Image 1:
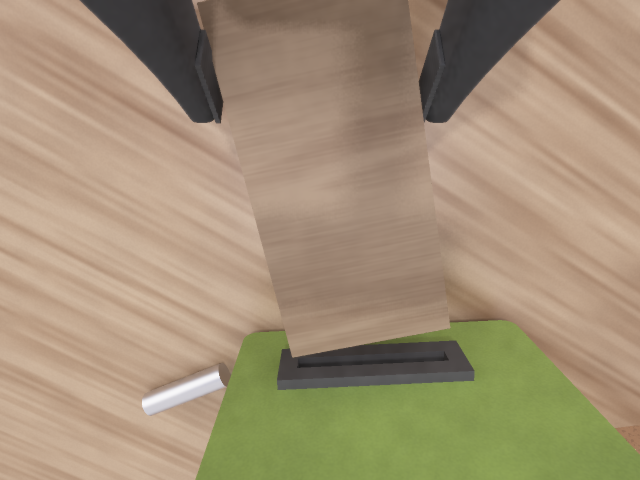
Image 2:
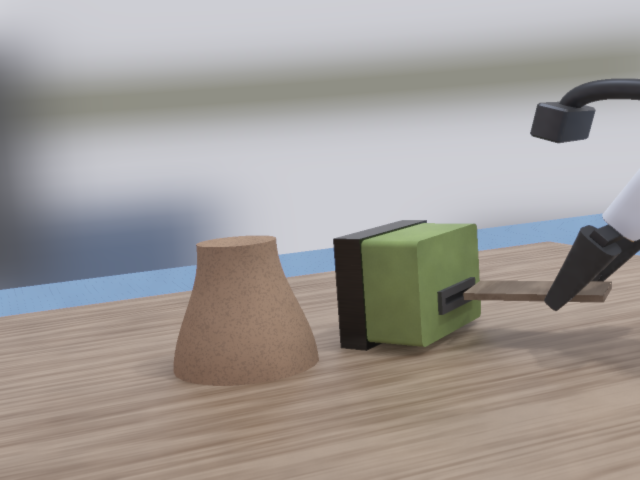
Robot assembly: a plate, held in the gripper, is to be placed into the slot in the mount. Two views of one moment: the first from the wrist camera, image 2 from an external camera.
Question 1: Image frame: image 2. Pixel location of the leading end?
(472, 289)
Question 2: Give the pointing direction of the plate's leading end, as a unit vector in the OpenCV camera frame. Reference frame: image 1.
[0.21, 0.93, 0.29]
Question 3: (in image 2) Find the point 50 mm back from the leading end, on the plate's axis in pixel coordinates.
(540, 290)
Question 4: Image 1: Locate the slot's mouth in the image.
(371, 359)
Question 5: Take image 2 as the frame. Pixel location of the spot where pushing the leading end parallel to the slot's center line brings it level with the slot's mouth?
(459, 289)
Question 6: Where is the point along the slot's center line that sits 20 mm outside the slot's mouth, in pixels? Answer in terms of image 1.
(370, 302)
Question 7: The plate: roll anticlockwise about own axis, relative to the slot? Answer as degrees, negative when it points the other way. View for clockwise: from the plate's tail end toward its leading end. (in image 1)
0
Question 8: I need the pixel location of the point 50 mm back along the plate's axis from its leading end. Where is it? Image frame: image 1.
(337, 176)
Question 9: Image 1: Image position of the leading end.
(369, 339)
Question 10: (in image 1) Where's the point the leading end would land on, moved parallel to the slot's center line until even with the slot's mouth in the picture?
(370, 367)
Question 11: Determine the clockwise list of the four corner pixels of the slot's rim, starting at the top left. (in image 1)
(297, 358), (444, 350), (449, 360), (297, 367)
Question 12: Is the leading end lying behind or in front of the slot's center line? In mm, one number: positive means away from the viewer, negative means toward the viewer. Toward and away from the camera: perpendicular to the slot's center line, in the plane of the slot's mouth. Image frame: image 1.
-5
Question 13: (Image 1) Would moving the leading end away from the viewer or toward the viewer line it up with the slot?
Away
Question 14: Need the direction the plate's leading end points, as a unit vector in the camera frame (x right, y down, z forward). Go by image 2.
[-0.90, 0.01, 0.43]
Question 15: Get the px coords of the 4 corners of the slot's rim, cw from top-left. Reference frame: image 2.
(445, 298), (472, 285), (472, 292), (445, 305)
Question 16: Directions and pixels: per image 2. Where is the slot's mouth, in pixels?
(459, 295)
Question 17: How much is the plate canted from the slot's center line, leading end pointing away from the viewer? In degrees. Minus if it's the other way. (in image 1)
1
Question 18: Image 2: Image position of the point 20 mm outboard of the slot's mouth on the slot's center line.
(484, 296)
